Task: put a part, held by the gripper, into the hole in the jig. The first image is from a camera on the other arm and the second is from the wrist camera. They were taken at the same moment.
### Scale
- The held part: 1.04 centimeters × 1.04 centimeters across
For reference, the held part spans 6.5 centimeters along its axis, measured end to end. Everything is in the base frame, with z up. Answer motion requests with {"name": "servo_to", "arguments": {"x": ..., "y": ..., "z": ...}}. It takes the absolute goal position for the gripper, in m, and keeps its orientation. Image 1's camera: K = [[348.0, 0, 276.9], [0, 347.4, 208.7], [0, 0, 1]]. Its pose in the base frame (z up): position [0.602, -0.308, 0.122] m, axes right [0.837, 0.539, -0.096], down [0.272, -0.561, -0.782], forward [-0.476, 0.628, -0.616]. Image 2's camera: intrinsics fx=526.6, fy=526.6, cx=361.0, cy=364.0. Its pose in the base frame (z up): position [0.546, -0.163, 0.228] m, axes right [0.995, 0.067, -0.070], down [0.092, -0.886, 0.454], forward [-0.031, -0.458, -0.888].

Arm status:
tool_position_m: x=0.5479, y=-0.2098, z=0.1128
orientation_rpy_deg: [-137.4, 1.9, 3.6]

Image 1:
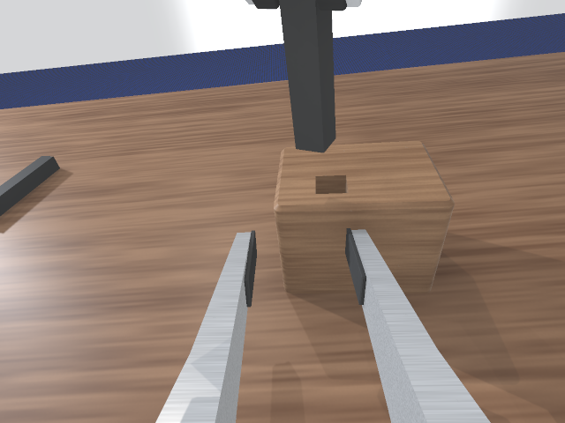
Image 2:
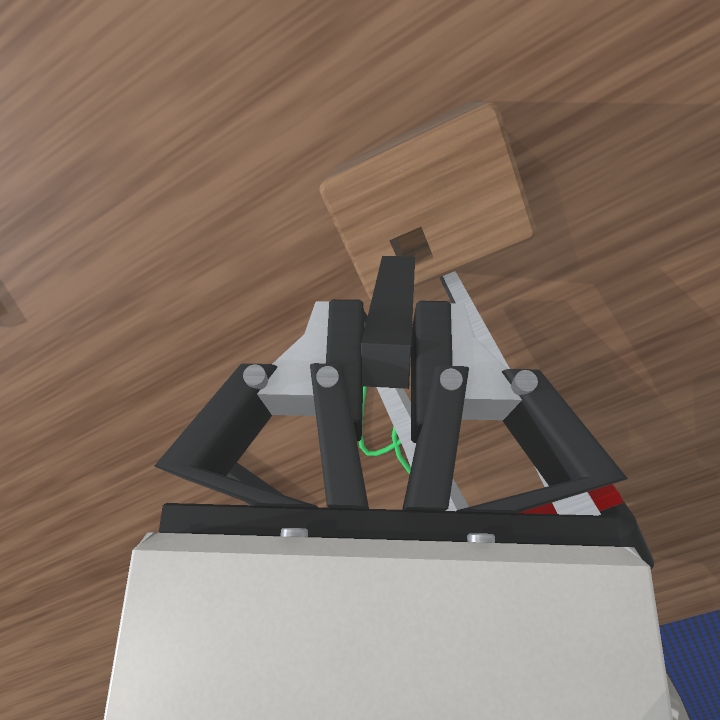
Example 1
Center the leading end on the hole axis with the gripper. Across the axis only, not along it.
{"name": "servo_to", "arguments": {"x": 0.5521, "y": -0.2066, "z": 0.1128}}
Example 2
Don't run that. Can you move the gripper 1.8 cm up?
{"name": "servo_to", "arguments": {"x": 0.5479, "y": -0.2098, "z": 0.1308}}
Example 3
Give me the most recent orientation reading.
[-137.4, 1.9, 3.6]
